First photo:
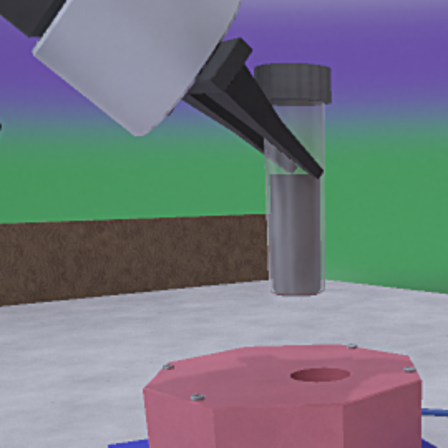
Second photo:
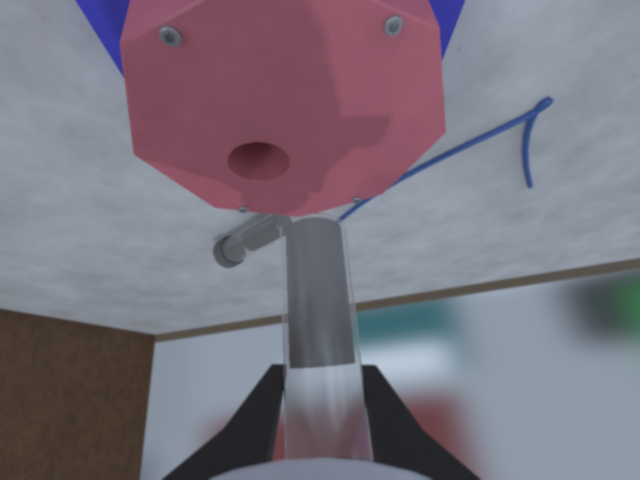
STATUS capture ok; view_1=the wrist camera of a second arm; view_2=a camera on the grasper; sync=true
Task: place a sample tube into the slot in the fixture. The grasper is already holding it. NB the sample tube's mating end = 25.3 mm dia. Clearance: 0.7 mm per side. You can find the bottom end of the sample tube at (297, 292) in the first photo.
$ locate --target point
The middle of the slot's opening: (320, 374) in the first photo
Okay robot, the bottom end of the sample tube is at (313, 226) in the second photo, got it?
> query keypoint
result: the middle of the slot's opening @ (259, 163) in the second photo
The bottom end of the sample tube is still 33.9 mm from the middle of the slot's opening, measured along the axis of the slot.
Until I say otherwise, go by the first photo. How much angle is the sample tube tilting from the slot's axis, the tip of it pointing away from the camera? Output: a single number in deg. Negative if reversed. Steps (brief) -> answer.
If it were straight, the sample tube would be seen about 83° from end-on
It's seen about 82° from end-on
Its rear end leans 83 - 82 = 1° closer to the camera, so its tip points farther from the camera
Answer: 1
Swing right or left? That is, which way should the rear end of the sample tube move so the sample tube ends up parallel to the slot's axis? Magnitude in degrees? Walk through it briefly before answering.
Tip at (297, 292)
50 mm back along its center line: (294, 174)
If it were straight, that would be at (292, 174)
The difference has a component of 3.0 px right
At about 2.34 px/mm, that's 3.0 / 2.34 = 1.3 mm
Its rear end leans asin(1.3 / 50) = 1° that way, so its tip points left
Answer: 1 degree left
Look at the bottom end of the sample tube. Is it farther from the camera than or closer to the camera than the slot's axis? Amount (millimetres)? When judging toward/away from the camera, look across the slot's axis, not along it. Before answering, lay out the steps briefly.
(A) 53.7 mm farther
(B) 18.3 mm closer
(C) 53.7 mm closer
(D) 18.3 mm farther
The first photo: tip at (297, 292), slot at (320, 374)
The second photo: tip at (313, 226), slot at (259, 163)
Let g be the gap along the axis, d the offset away from the first photo's camera, and s the offset to the right in the first photo
s ≈ -8.8 mm
In the first photo it looks 37.2 mm out along the axis: 0.97 g + 0.23 d = 37.2
In the second photo it looks 19.9 mm across the axis (right is positive): 0.98 d - 0.22 s = 19.9
Solving: g = 34.0 mm, d = 18.3 mm
Answer: D
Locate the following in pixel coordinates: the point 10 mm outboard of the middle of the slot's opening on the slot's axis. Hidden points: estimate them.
(319, 352)
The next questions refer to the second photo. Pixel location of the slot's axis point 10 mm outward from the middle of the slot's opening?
(259, 182)
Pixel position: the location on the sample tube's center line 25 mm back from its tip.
(317, 289)
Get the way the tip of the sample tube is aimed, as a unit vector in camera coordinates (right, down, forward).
[-0.08, -0.91, 0.41]
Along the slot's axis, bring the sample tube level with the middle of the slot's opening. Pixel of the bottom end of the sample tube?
(305, 157)
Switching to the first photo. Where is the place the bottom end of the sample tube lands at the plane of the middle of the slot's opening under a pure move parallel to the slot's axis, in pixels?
(300, 366)
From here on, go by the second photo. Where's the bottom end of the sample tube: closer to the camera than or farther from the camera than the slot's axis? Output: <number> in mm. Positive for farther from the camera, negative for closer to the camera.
-2.8
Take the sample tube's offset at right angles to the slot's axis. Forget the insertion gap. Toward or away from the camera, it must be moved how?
Away from the camera
